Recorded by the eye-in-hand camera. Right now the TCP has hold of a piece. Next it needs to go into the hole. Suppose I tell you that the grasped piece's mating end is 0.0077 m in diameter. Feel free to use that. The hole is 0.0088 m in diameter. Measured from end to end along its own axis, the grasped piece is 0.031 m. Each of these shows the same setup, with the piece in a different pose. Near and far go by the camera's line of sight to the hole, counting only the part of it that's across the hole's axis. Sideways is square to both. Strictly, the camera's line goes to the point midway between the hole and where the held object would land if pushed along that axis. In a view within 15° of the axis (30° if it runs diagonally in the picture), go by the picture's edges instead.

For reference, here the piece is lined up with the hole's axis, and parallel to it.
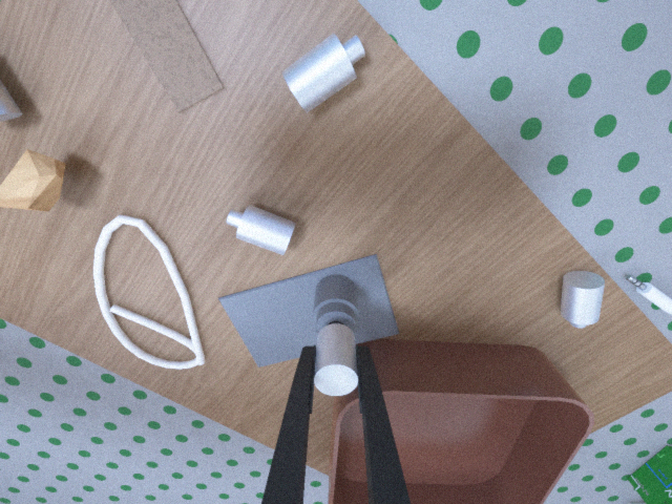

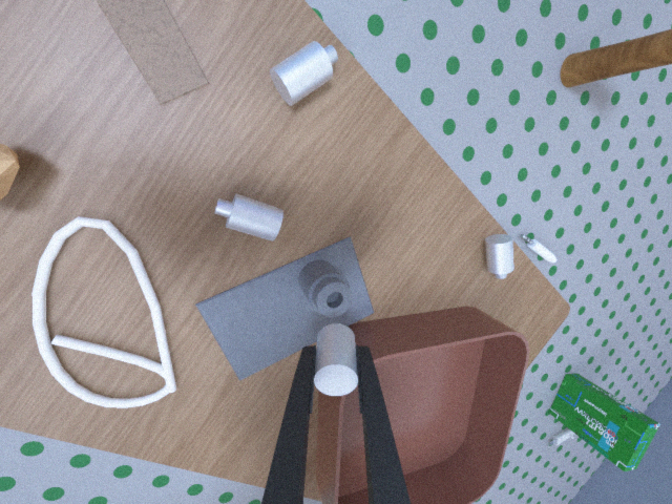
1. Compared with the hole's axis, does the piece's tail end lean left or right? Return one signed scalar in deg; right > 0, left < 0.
-22

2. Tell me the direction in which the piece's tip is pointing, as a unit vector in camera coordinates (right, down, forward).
[0.00, -0.45, 0.90]

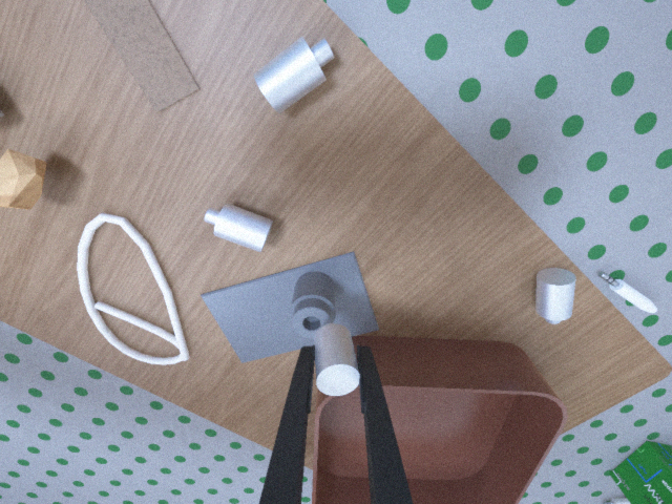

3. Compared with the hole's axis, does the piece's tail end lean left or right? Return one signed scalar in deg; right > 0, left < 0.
6

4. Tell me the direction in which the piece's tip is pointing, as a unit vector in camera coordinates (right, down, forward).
[-0.11, -0.44, 0.89]

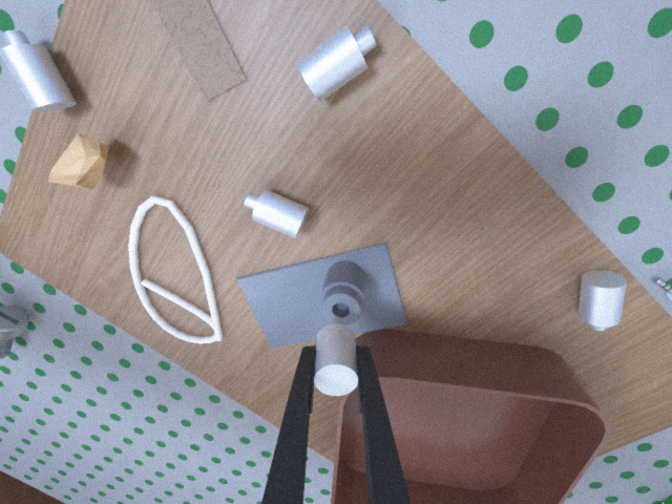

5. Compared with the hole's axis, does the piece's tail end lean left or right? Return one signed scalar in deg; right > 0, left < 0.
6

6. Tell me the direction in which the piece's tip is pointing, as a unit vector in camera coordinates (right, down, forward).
[0.00, -0.45, 0.90]

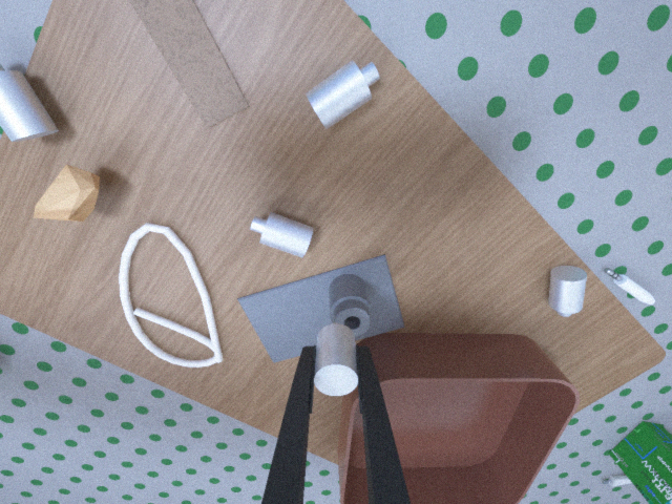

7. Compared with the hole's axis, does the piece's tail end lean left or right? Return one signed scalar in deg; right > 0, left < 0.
-3

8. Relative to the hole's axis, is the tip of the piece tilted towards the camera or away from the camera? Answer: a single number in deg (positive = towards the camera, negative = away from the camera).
0

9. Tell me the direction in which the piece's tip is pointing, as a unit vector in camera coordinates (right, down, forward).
[0.00, -0.45, 0.90]

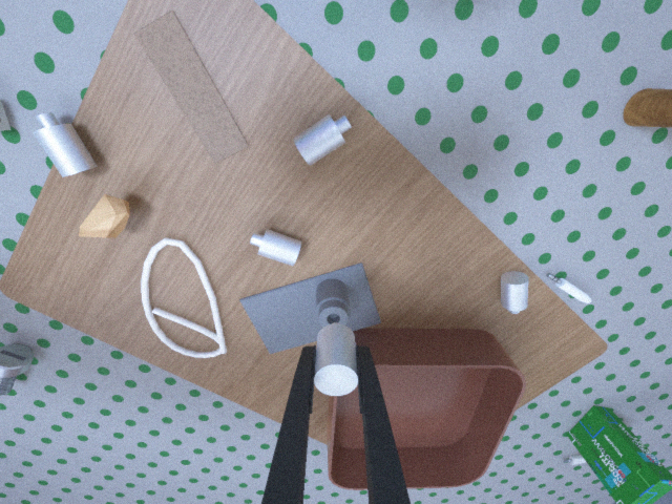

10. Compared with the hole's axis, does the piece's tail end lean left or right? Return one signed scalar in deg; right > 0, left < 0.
-3

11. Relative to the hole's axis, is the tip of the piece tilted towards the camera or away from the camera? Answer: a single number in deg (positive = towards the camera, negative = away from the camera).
0

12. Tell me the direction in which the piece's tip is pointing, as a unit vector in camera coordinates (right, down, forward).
[0.00, -0.45, 0.90]

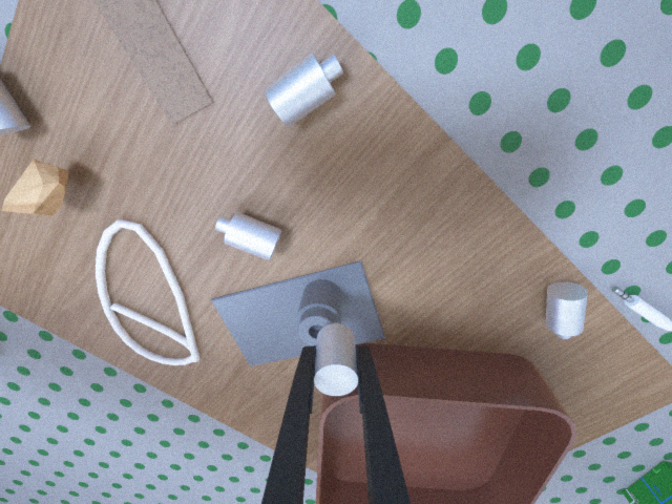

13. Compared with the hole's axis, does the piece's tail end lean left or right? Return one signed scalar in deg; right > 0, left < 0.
3

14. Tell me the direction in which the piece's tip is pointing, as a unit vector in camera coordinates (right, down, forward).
[0.00, -0.45, 0.90]

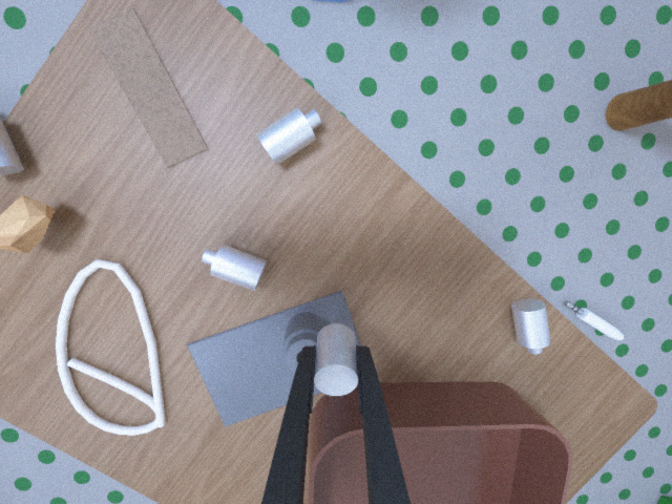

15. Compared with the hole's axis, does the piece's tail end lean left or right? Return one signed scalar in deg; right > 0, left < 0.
-6

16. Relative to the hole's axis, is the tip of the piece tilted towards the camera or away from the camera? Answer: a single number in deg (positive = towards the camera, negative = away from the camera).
16

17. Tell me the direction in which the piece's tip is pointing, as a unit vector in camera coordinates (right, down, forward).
[0.00, -0.45, 0.90]
